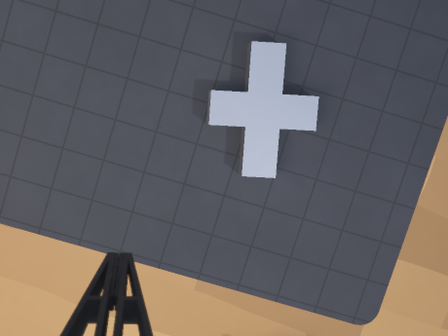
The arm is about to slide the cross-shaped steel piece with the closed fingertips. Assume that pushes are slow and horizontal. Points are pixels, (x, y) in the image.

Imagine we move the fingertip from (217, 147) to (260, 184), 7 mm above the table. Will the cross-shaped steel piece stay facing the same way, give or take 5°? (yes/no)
no
